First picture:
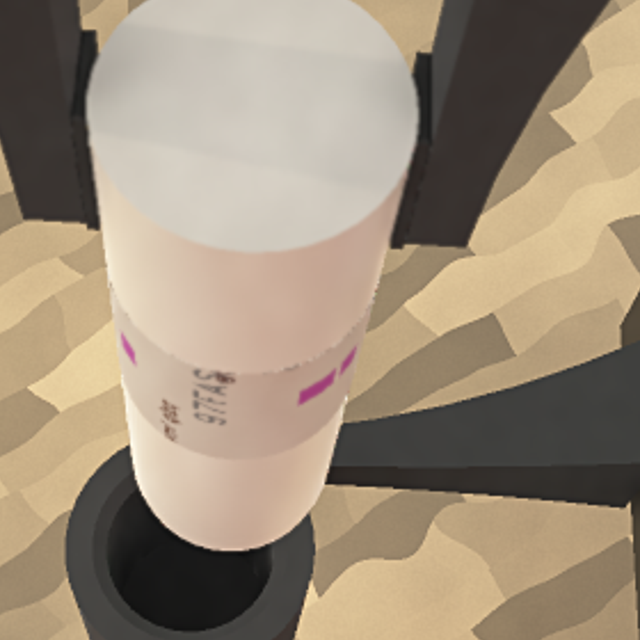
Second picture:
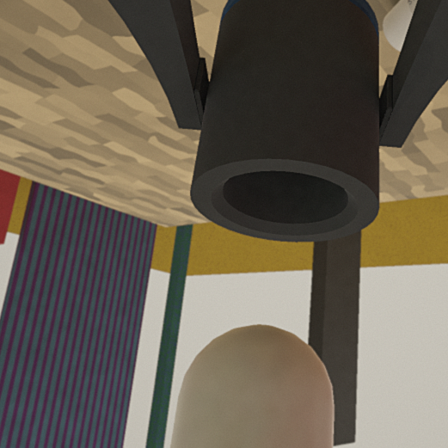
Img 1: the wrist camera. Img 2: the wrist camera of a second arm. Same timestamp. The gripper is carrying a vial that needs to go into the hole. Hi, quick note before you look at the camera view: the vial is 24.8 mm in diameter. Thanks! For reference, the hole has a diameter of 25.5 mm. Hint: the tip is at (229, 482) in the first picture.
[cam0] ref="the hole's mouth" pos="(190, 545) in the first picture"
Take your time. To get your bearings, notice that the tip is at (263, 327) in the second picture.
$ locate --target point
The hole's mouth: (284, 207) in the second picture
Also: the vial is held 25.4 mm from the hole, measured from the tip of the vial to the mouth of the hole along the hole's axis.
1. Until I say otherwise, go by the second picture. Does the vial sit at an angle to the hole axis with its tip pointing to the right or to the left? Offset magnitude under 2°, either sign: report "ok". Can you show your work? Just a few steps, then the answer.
Tip at (263, 327)
10 mm back along its center line: (257, 389)
If it were straight, that would be at (258, 389)
The difference has a component of 0.0 px to the left
At about 6.2 px/mm, that's 0.0 / 6.2 = 0.0 mm
Its tail end leans asin(0.0 / 10) = 0° that way
So: ok

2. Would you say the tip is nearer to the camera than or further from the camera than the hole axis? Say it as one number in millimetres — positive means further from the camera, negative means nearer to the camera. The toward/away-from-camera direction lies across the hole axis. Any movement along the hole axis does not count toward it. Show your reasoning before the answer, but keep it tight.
The second picture: tip at (263, 327), hole at (284, 207)
The first picture: tip at (229, 482), hole at (190, 545)
Let g be the gap along the axis, d the offset away from the second picture's camera, and s the offset to the right in the second picture
s ≈ -1.8 mm
In the second picture it looks 20.7 mm out along the axis: 0.9 g + 0.43 d = 20.7
In the first picture it looks 5.5 mm across the axis (right is positive): -0.99 d - 0.11 s = 5.5
Solving: g = 25.6 mm, d = -5.4 mm
So: -5.4

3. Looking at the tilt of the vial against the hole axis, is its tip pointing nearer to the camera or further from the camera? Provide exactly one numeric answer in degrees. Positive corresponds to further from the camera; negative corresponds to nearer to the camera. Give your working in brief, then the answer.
Tip at (263, 327)
10 mm back along its center line: (257, 389)
If it were straight, that would be at (258, 389)
The difference has a component of 0.0 px nearer to the camera
At about 0.69 px/mm, that's 0.0 / 0.69 = 0.0 mm
Its tail end leans asin(0.0 / 10) = 0° that way
So: 0

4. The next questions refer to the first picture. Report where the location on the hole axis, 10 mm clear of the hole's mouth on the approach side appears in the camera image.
(189, 526)

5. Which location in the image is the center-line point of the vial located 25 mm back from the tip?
(233, 415)

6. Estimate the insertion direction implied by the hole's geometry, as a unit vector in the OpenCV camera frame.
[-0.05, 0.37, 0.93]

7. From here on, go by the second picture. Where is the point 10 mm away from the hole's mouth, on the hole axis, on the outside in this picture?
(280, 254)

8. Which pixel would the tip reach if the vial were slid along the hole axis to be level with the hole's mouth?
(276, 194)

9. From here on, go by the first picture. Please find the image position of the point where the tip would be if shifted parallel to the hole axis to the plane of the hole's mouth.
(226, 536)

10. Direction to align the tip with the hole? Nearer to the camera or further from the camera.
Nearer

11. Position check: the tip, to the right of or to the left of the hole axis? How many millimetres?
5.4 mm right

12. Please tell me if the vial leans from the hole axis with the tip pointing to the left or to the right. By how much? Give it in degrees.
0°
